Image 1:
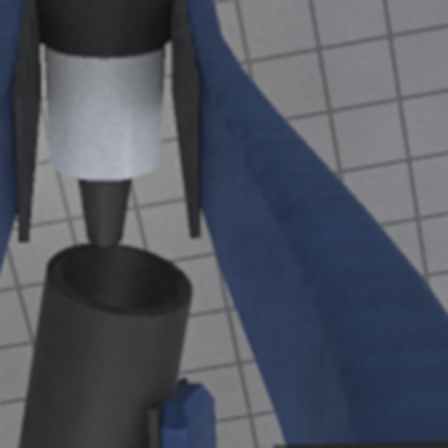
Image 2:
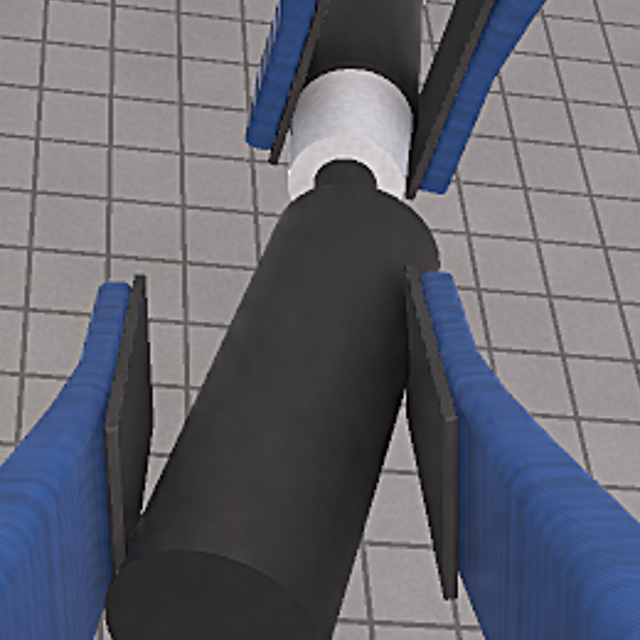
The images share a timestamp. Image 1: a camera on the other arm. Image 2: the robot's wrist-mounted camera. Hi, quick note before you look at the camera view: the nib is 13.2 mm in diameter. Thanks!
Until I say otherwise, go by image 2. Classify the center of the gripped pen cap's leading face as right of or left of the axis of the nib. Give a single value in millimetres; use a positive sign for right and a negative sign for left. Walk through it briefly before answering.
Leading end at [356, 253], nib at [340, 232]
Gap along the axis ≈ 3.9 mm
Pushed straight on, it lands at [358, 231]
Its miss has a component of 18.0 px right
Scale that way ≈ 10.2 px/mm
Offset = 18.0 / 10.2 = 1.8 mm
Answer: 1.8
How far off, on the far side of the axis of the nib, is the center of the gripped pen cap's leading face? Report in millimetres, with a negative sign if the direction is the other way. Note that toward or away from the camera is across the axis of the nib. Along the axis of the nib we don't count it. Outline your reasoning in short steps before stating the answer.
Image 2: leading end at [356, 253], nib at [340, 232]
Image 1: leading end at [120, 275], nib at [104, 238]
Let g be the gap along the axis, d the offset away from image 2's camera, and s the offset to the right in image 2
s ≈ 1.8 mm
In image 2 it looks 1.8 mm out along the axis: 0.56 g + 0.83 d - 0.01 s = 1.8
In image 1 it looks 3.9 mm out along the axis: 0.93 g - 0.37 d + 0.07 s = 3.9
Solving: g = 3.9 mm, d = -0.4 mm
Answer: -0.4
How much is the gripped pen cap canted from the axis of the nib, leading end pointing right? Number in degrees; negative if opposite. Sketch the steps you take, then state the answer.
Leading end at [356, 253]
30 mm back along its center line: [278, 461]
If it were straight, that would be at [336, 465]
The difference has a component of 58.7 px left
At about 12.42 px/mm, that's 58.7 / 12.42 = 4.7 mm
Its tail end leans asin(4.7 / 30) = 9° that way, so its leading end points right
Answer: 9
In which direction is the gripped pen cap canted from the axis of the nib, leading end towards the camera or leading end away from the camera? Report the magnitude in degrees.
Towards, 1 deg
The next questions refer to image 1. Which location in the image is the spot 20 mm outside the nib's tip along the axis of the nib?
[104, 412]
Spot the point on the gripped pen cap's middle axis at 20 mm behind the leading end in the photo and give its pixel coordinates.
[92, 442]
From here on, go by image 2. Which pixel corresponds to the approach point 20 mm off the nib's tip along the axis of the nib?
[326, 359]
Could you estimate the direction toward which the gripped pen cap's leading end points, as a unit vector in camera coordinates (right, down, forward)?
[0.27, -0.50, 0.82]
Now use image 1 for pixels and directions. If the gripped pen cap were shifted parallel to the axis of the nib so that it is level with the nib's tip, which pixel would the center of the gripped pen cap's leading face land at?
[120, 241]
